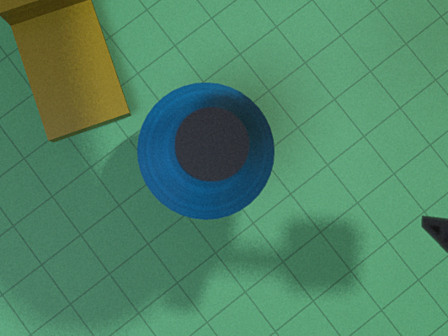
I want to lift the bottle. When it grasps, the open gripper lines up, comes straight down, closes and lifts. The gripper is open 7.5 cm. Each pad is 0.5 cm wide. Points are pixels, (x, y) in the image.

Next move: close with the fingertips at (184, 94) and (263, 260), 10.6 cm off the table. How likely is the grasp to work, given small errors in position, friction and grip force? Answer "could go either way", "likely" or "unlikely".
likely
